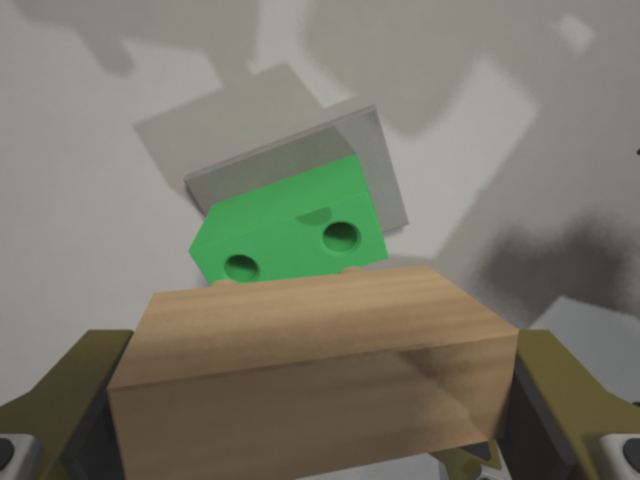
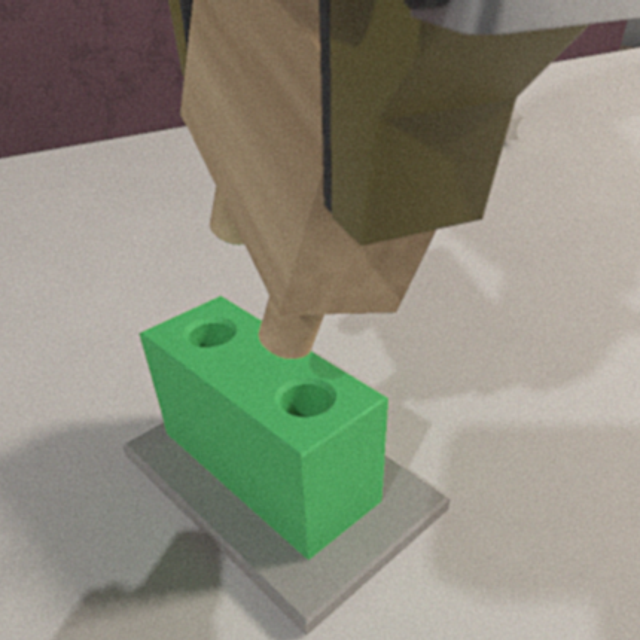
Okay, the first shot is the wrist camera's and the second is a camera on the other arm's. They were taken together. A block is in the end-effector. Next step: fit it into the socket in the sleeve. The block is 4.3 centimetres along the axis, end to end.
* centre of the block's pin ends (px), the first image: [290, 289]
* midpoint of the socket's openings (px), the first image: [288, 255]
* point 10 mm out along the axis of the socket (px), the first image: [286, 277]
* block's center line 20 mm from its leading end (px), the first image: [305, 332]
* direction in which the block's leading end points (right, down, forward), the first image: [-0.20, -0.27, 0.94]
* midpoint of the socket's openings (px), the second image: [254, 361]
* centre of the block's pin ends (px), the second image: [256, 283]
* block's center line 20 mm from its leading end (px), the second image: [284, 174]
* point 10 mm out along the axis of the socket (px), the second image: [248, 317]
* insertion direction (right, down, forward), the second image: [0.02, 0.73, 0.68]
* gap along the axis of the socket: 17.4 mm
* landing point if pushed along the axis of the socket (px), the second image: [265, 363]
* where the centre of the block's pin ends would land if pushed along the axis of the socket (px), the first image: [294, 249]
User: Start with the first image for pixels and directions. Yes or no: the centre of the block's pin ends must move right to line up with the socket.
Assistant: no
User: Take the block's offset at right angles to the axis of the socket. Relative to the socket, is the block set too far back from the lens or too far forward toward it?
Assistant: Too far forward toward the lens, 2.0 mm.
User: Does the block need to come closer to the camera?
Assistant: No.
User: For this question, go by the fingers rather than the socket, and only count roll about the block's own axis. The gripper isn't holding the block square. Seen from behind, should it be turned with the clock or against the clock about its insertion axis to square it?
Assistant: It should be turned with the clock.
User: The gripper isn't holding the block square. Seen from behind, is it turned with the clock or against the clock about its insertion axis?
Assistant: It's turned against the clock.
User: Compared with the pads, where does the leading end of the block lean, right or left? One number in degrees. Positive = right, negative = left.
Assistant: -12
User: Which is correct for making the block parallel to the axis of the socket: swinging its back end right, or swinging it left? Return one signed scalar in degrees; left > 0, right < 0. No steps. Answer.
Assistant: 10
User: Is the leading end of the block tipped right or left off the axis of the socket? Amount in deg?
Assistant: 10° left
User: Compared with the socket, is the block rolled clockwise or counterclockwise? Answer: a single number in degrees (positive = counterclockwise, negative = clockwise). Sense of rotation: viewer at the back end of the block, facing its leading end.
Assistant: -20
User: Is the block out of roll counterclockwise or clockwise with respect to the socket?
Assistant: clockwise
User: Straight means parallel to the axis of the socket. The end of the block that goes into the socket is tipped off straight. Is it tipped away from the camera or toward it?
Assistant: away
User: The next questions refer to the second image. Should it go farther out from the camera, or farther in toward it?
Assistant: Farther out from the camera, 1.0 mm.
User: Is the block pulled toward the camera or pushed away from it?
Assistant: pulled
